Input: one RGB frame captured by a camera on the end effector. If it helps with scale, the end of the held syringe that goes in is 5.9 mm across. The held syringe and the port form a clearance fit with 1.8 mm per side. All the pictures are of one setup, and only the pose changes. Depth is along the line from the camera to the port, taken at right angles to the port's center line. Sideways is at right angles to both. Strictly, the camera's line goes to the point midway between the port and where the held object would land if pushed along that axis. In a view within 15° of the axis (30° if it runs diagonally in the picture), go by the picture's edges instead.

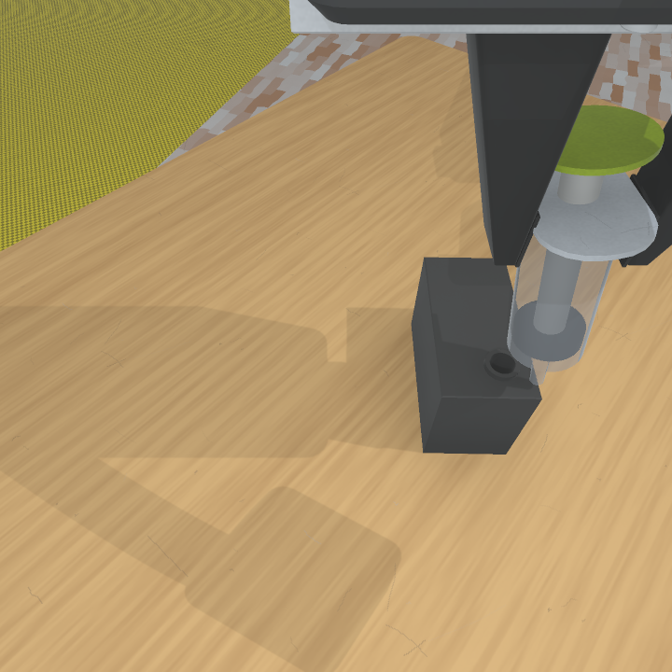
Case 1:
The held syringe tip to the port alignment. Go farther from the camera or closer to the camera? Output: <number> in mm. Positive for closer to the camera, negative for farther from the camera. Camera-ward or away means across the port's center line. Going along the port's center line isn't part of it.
-0.9

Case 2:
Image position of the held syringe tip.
(536, 379)

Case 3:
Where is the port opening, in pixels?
(502, 363)

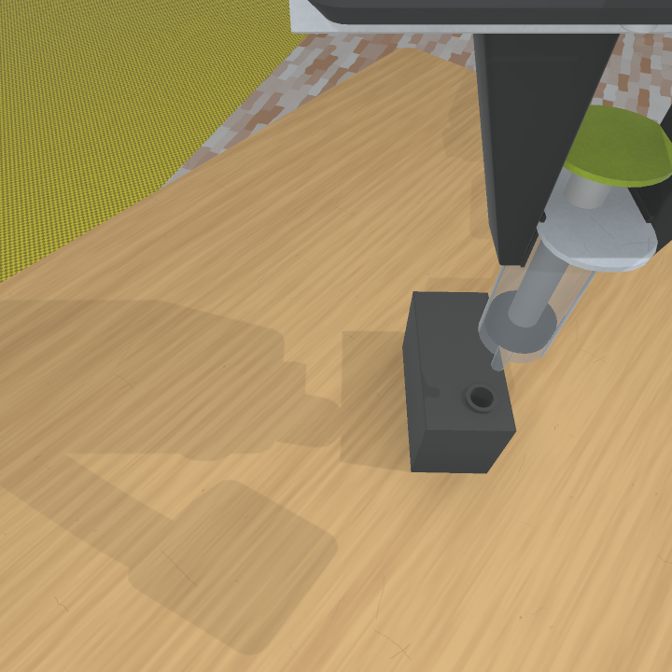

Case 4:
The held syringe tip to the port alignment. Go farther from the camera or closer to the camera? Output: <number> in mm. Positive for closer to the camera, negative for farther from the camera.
-0.1

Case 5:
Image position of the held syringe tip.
(497, 365)

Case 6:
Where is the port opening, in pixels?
(481, 397)

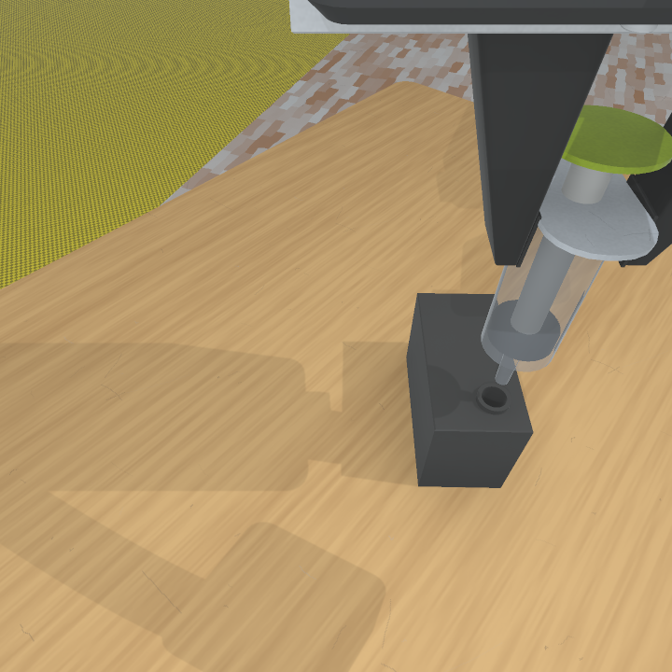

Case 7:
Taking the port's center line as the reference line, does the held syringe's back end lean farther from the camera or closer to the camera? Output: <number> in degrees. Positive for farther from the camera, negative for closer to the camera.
0

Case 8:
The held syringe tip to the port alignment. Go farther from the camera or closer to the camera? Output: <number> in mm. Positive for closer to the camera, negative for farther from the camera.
0.0

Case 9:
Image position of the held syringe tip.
(501, 379)

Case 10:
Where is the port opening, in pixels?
(494, 396)

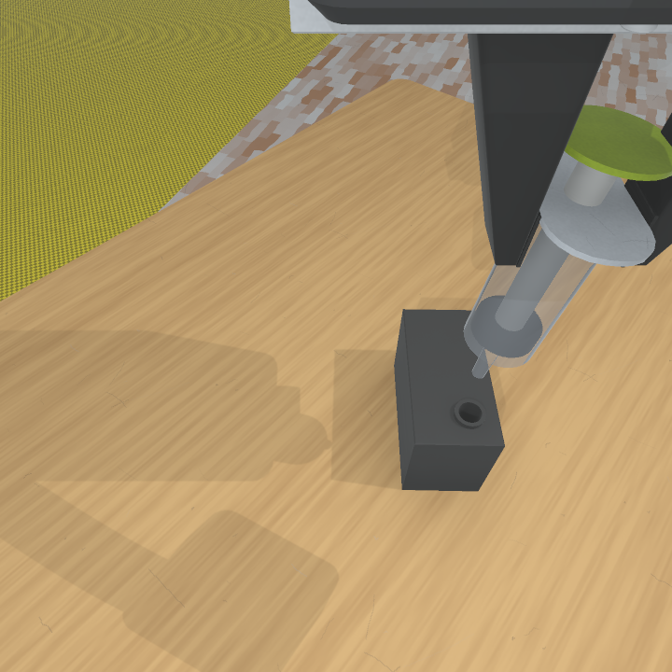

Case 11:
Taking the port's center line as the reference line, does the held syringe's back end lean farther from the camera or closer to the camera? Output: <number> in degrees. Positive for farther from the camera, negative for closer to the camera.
3

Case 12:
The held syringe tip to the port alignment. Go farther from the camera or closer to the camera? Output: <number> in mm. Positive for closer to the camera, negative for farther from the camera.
-1.9

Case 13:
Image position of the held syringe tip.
(478, 373)

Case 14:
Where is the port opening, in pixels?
(470, 412)
